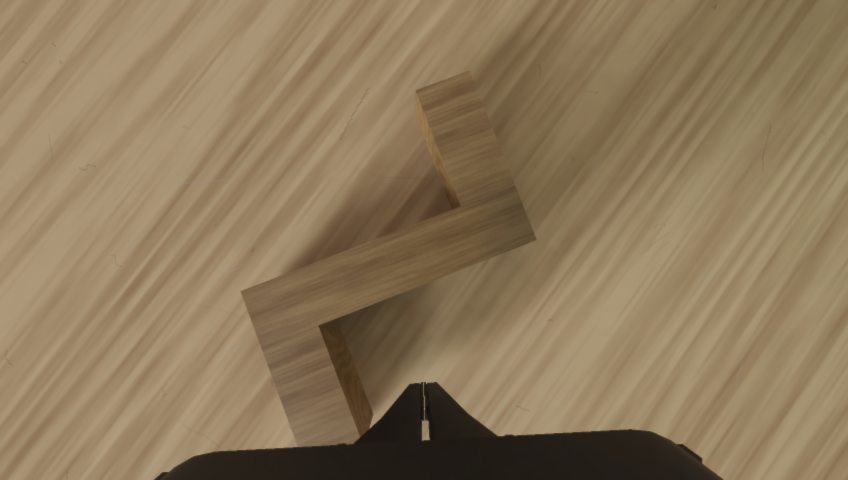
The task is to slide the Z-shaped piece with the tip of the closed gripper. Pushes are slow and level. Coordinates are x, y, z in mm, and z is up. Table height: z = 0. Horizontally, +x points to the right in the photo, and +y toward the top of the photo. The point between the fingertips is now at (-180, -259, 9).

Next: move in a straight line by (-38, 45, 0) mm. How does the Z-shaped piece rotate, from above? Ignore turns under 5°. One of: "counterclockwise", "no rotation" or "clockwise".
clockwise

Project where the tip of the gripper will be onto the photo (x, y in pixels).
(324, 271)
